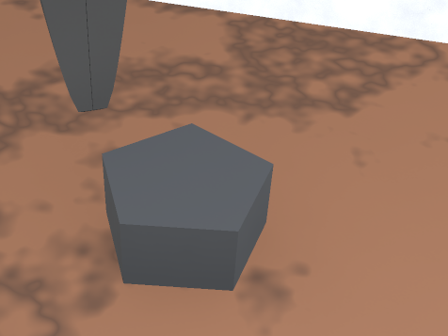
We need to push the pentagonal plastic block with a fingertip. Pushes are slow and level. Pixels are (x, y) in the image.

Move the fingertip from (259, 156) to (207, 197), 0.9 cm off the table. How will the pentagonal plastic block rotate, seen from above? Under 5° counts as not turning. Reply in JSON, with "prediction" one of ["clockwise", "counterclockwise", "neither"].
{"prediction": "neither"}
